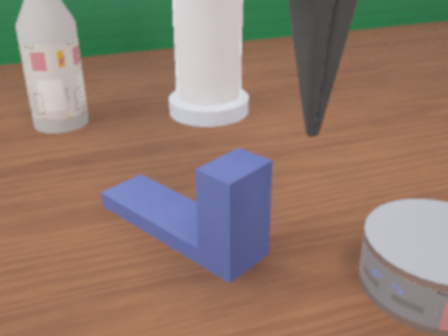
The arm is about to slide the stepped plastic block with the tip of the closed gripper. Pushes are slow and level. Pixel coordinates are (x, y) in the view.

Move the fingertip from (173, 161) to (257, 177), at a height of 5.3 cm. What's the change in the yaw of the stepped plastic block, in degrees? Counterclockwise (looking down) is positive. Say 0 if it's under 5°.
-13
